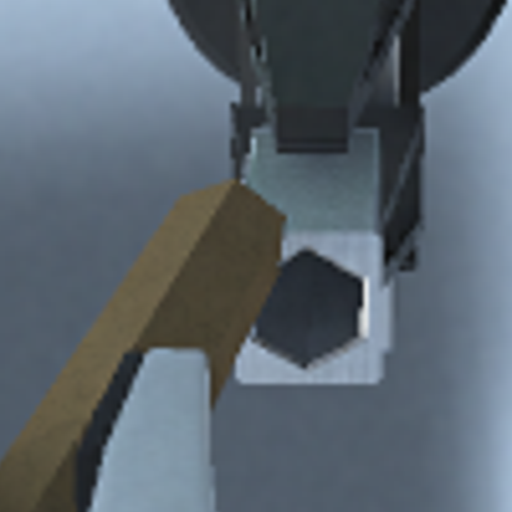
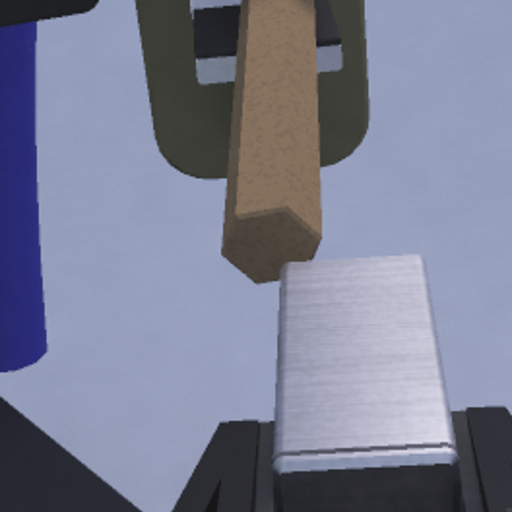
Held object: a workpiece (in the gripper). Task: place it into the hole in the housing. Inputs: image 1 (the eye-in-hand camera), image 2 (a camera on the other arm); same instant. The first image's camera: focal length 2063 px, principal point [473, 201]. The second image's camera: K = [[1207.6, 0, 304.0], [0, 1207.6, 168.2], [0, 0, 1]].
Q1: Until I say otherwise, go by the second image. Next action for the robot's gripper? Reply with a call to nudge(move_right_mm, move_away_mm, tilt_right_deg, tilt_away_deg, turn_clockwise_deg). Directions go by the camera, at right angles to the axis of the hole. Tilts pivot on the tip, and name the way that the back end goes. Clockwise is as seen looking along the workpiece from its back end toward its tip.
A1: nudge(9.9, 6.9, 1, 8, -8)

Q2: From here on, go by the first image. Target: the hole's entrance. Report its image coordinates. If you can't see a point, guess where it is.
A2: [307, 309]

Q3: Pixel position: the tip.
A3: [229, 234]

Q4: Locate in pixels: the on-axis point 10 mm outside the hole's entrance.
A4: [304, 349]

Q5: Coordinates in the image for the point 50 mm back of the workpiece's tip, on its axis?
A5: [97, 464]

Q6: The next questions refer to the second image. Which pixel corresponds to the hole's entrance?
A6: [355, 313]

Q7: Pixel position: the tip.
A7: [271, 248]

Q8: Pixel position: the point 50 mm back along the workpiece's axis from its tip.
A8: [276, 46]

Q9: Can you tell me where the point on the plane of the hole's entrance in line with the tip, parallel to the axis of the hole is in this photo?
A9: [270, 263]

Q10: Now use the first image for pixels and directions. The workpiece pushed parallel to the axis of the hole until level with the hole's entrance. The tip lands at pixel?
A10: [232, 221]
